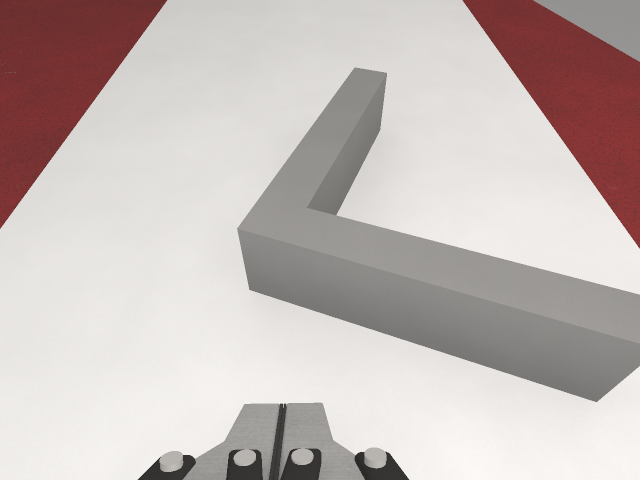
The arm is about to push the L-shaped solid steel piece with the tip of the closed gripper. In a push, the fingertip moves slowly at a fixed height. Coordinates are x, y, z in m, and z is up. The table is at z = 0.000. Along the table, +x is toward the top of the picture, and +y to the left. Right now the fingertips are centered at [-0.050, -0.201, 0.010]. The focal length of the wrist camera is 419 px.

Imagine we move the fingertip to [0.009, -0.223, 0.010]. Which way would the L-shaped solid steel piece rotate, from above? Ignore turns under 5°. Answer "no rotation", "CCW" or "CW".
no rotation
